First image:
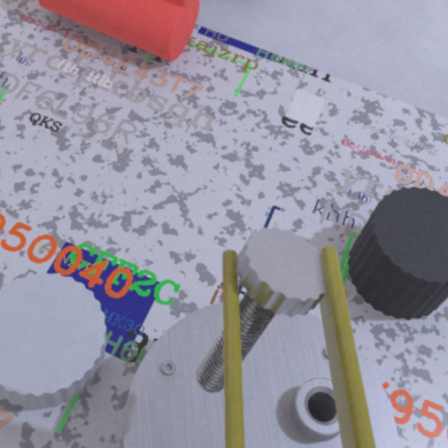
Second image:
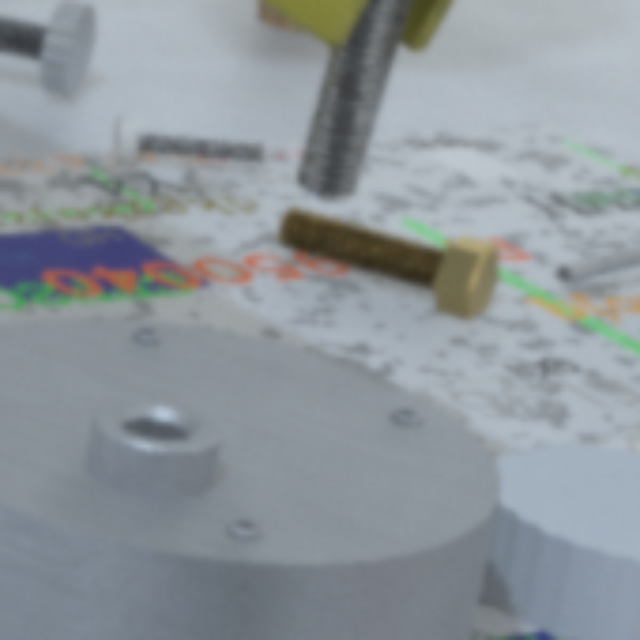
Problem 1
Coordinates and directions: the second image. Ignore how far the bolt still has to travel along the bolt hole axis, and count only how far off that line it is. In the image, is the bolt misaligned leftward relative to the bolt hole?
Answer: No

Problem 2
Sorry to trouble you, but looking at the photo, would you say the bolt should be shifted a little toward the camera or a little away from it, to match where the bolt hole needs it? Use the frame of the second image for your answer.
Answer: toward

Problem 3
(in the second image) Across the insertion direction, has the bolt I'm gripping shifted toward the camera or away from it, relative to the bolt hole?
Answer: It has shifted away from the camera.

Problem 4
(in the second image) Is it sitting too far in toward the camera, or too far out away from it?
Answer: Too far out away from it

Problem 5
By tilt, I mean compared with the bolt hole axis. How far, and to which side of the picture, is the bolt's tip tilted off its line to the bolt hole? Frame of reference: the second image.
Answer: 4° to the left

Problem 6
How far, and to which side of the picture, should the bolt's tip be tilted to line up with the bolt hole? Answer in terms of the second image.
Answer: 4° to the right

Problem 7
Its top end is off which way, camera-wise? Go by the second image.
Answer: Toward the camera.
